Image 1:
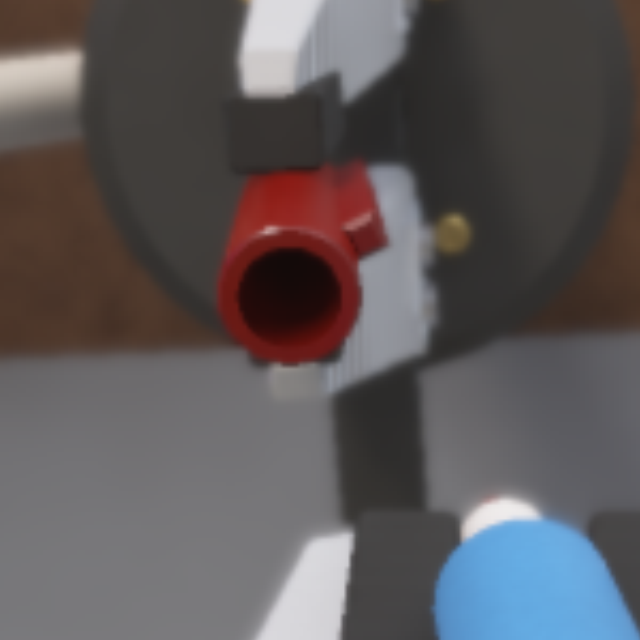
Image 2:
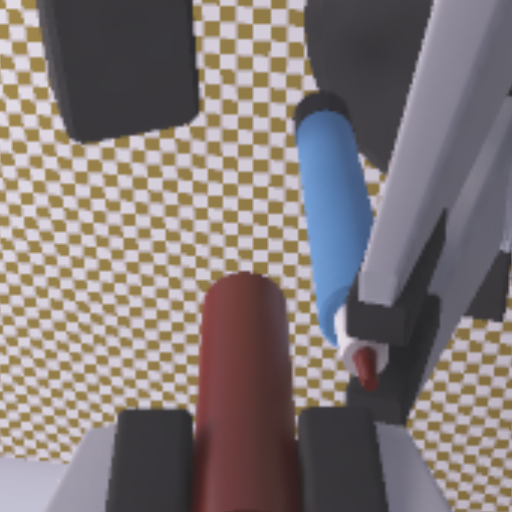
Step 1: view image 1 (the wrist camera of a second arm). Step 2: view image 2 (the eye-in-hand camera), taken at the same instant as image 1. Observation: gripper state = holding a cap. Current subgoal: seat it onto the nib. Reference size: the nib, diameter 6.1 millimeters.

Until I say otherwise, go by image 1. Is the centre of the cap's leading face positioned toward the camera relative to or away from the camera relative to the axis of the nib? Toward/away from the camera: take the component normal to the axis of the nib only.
toward
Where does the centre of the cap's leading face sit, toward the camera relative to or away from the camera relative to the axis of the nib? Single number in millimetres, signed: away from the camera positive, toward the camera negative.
-15.4
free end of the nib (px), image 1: [493, 510]
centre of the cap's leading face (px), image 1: [289, 297]
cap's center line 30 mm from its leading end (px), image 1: [294, 220]
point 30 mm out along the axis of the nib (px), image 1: [453, 387]
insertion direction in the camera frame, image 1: [0.13, 0.26, -0.96]
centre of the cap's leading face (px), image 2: [244, 308]
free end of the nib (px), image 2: [370, 384]
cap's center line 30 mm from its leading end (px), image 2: [246, 485]
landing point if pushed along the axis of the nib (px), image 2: [244, 294]
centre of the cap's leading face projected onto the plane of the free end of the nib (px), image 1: [289, 307]
